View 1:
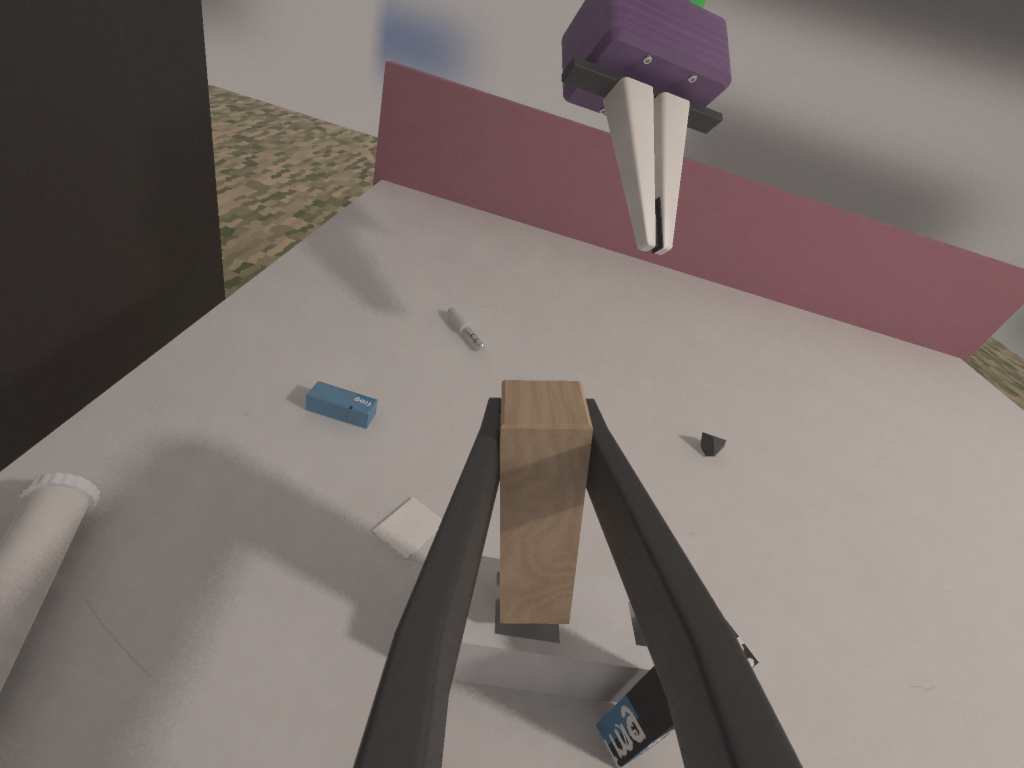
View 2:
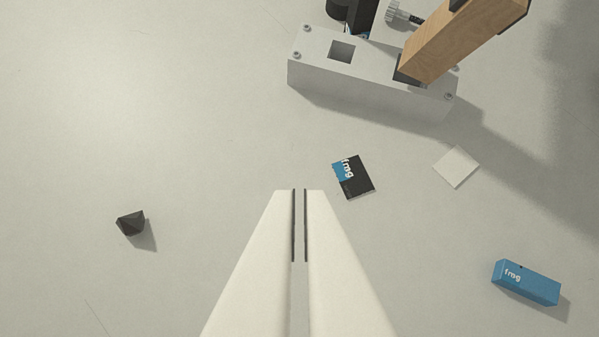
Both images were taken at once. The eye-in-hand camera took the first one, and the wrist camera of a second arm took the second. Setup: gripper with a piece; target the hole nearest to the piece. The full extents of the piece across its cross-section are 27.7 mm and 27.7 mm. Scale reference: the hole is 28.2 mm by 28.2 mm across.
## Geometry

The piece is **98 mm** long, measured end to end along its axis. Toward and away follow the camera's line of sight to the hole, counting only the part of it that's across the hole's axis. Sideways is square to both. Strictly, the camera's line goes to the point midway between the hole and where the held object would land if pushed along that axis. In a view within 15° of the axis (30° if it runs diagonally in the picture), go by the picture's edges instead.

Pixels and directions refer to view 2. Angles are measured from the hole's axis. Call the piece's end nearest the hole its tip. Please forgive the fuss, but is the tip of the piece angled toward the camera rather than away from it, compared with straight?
No
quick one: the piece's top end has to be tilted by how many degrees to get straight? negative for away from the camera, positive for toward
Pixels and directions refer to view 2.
-3°
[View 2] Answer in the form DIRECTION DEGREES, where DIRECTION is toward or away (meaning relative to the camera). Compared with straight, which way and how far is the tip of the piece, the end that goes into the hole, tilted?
away 3
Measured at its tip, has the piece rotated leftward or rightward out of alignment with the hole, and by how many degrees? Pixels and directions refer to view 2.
Leftward, 16°
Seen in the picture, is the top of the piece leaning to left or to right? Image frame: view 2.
right
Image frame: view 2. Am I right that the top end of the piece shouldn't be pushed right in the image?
Yes
